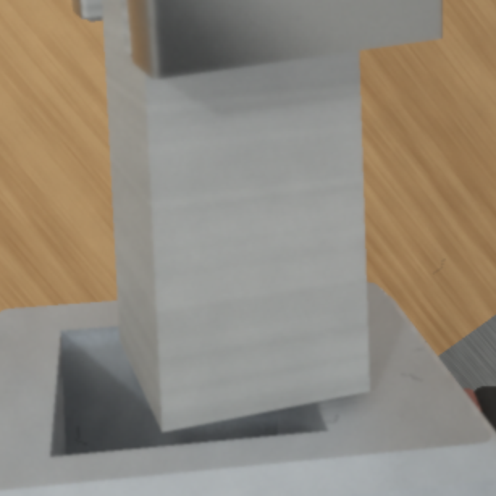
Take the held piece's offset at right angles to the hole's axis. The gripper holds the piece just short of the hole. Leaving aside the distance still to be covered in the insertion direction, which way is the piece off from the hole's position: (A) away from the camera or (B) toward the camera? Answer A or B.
A

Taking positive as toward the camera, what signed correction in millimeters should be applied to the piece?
+0.6 mm

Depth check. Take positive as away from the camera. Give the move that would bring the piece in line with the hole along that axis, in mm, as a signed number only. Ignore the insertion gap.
-0.6

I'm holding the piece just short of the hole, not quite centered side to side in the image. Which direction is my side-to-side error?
Rightward.

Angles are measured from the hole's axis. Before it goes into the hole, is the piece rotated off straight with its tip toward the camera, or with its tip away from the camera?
It's rotated with its tip toward the camera.

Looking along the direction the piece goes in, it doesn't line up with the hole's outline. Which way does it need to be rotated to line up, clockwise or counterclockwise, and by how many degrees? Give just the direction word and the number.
clockwise 9

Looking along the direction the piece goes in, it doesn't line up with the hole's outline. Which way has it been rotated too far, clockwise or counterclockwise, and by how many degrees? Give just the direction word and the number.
counterclockwise 9

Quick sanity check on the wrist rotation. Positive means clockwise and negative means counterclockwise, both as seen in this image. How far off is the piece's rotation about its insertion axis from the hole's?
-9°
